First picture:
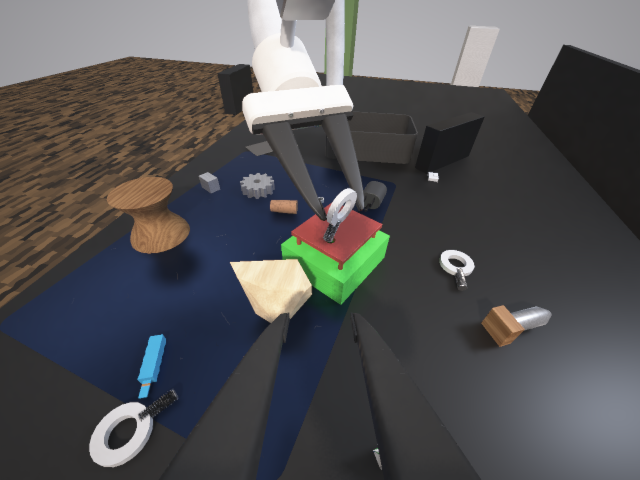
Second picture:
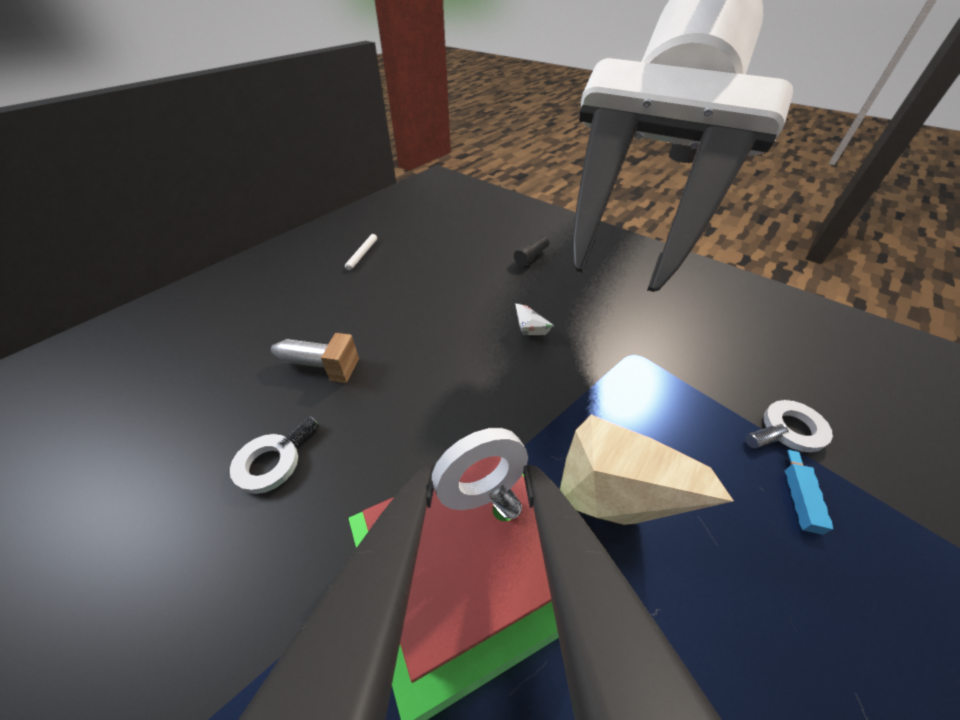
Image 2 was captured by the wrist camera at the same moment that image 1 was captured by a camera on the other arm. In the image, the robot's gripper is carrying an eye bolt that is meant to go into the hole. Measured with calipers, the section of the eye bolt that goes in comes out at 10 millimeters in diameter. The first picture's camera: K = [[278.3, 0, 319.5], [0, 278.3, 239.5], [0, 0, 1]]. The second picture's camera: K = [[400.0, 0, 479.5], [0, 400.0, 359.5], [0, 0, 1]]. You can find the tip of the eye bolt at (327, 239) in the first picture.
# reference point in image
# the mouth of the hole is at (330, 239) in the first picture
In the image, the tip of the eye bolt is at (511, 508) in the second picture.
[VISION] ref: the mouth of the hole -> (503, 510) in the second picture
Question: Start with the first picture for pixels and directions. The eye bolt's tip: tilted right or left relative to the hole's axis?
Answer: left

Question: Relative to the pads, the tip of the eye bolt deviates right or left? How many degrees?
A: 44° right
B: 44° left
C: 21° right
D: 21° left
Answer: D

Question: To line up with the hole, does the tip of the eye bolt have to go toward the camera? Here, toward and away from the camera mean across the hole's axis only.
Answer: no

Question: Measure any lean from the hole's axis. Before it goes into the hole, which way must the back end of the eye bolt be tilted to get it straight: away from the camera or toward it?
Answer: The back end must be tilted 11° toward the camera.

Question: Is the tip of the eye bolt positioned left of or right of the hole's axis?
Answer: left
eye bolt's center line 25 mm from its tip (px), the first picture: (336, 219)
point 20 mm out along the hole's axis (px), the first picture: (331, 224)
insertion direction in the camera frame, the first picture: [-0.02, 0.74, 0.67]
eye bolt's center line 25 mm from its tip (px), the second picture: (492, 484)
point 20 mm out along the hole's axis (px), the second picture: (505, 490)
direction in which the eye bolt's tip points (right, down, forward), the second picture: [0.36, 0.64, 0.68]
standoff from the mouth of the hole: 1.8 mm
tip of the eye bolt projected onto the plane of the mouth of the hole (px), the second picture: (511, 510)
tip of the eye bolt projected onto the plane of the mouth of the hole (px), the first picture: (327, 240)

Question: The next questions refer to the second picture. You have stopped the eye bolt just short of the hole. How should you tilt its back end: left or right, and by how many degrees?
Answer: Right, 21°

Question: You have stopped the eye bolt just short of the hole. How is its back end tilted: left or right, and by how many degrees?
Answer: Left, 21°
